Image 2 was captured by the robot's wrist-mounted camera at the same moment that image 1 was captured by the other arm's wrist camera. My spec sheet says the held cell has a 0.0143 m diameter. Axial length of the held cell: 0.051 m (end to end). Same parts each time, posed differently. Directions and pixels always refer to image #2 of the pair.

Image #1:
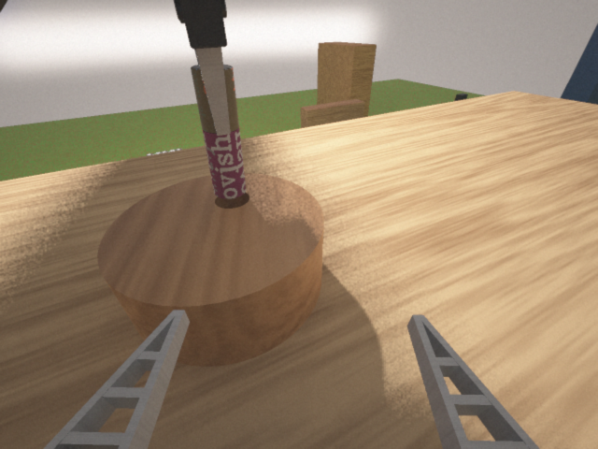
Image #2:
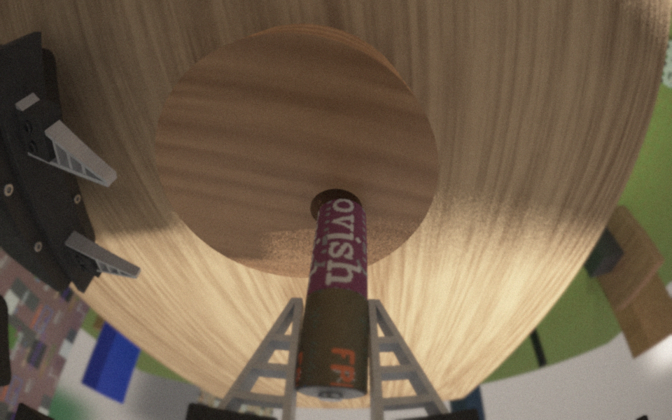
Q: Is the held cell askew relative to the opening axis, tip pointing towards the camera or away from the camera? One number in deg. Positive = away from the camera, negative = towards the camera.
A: -2
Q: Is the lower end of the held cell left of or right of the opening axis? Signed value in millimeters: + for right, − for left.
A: 1.8
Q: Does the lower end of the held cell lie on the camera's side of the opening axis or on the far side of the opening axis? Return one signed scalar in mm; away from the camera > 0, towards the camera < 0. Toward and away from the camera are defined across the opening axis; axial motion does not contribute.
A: -0.2
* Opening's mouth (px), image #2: (336,209)
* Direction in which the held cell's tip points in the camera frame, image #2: [0.06, -0.68, 0.74]
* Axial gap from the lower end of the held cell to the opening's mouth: 3.2 mm

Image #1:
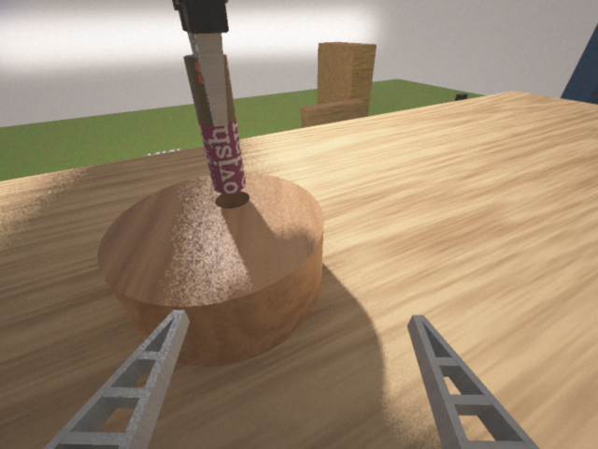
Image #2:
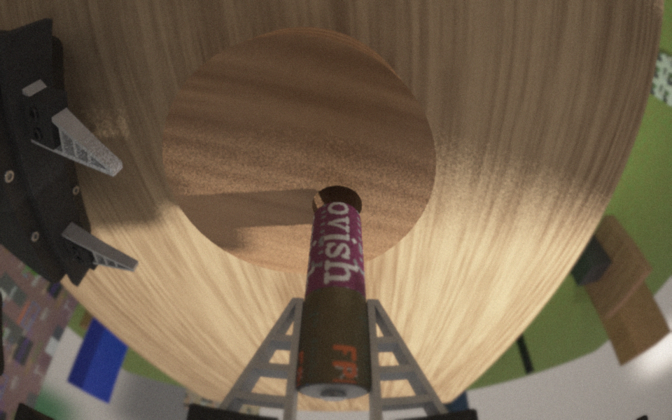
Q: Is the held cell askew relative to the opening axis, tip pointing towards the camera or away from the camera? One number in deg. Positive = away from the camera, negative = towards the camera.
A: 0
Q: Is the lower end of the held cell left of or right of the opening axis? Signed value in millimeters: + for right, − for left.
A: 0.0
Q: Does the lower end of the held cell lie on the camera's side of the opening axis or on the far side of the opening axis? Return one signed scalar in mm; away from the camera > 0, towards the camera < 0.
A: 0.0
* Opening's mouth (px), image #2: (337,206)
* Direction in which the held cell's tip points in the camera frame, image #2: [0.01, -0.64, 0.77]
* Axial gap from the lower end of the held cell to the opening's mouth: 6.6 mm

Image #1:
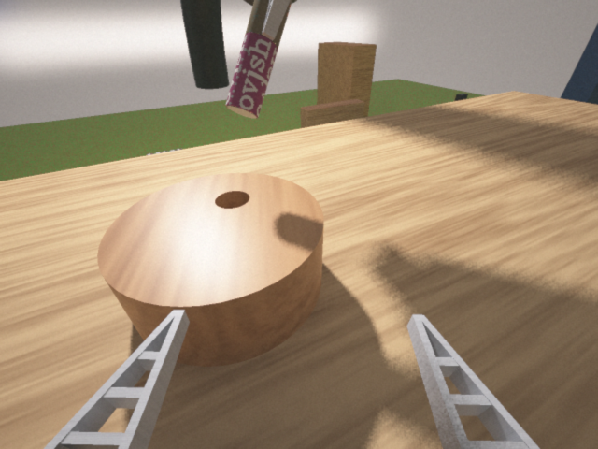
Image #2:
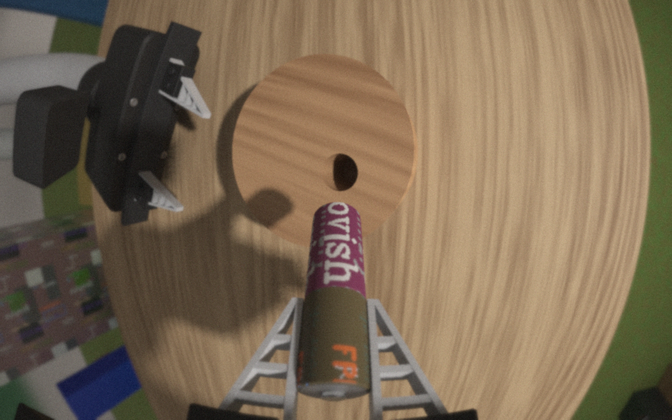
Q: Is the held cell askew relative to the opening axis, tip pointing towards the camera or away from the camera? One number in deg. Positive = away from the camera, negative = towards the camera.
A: 6
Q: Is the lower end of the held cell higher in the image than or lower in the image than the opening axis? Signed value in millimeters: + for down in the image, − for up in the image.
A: 15.5
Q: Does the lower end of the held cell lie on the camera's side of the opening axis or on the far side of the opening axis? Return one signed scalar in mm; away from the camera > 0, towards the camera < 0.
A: -5.6
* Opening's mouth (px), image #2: (339,172)
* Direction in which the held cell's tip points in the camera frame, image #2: [0.01, -0.64, 0.77]
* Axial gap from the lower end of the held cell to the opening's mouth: 34.2 mm

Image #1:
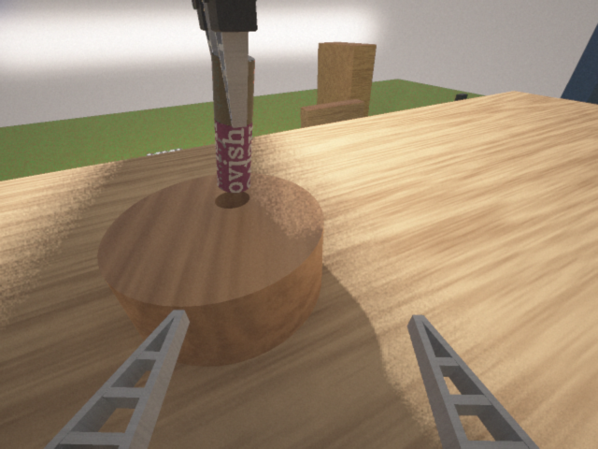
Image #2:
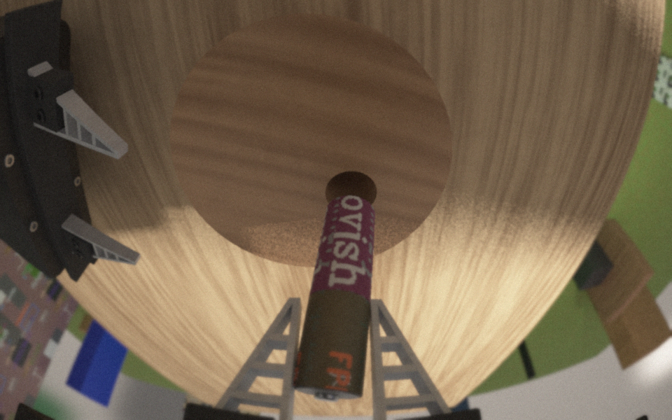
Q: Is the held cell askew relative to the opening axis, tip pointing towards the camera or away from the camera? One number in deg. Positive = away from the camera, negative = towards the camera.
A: -7
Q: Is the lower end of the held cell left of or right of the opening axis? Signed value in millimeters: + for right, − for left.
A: -0.4
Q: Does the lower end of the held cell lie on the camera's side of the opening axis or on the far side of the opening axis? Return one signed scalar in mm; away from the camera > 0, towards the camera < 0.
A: 1.8
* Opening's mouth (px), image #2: (351,193)
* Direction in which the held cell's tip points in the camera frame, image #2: [0.12, -0.72, 0.69]
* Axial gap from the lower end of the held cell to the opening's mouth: 7.2 mm

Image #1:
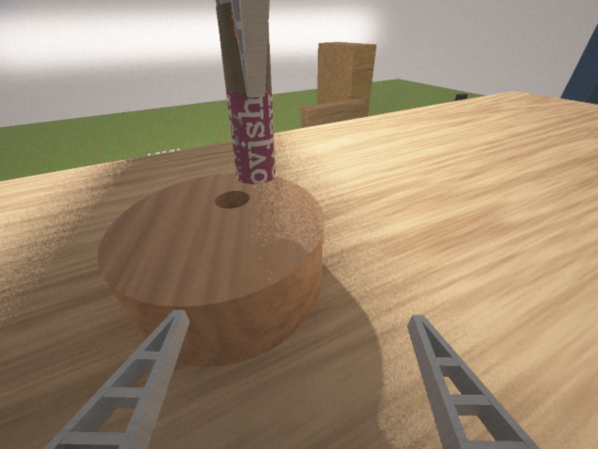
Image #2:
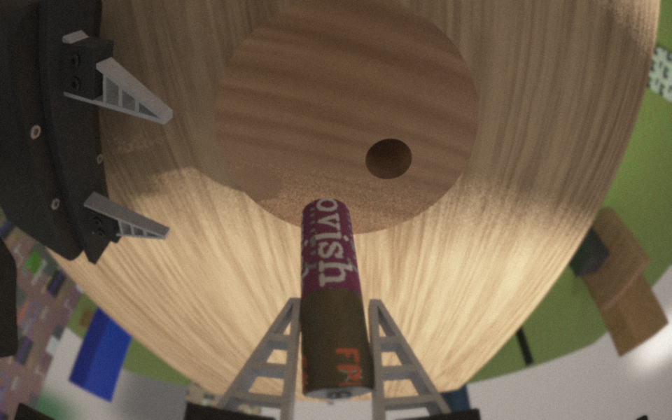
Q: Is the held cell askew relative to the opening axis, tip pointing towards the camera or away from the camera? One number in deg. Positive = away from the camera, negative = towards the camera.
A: -4
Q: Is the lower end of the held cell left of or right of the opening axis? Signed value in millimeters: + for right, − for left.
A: -21.7
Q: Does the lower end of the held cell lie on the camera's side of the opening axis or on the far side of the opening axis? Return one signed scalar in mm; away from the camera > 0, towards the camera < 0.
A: 4.9
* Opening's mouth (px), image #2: (389,159)
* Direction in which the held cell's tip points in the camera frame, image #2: [-0.07, -0.68, 0.73]
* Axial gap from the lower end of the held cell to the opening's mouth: 18.9 mm

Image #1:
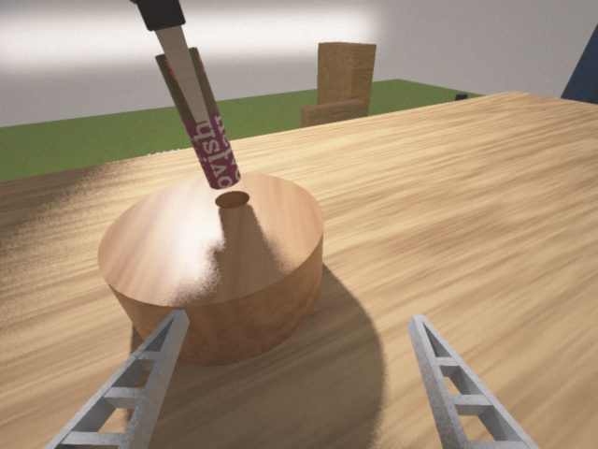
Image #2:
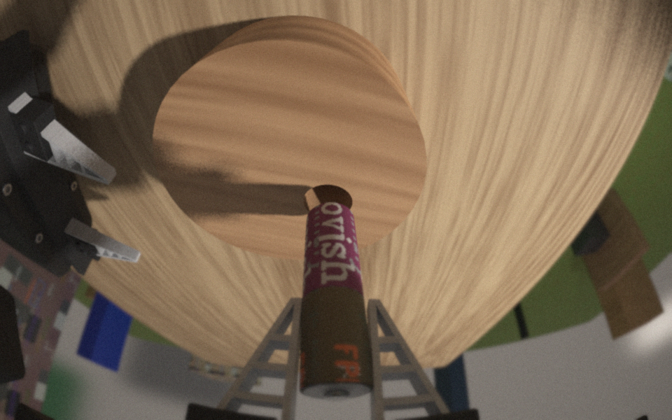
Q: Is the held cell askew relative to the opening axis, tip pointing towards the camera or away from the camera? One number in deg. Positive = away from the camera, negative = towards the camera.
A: 9
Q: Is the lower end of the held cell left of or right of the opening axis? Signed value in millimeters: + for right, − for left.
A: 1.0
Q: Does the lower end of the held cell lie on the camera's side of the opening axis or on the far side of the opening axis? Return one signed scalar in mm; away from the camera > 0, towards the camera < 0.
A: -1.4
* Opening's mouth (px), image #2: (327,202)
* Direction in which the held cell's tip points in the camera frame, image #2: [-0.04, -0.63, 0.77]
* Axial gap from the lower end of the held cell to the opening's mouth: 8.6 mm
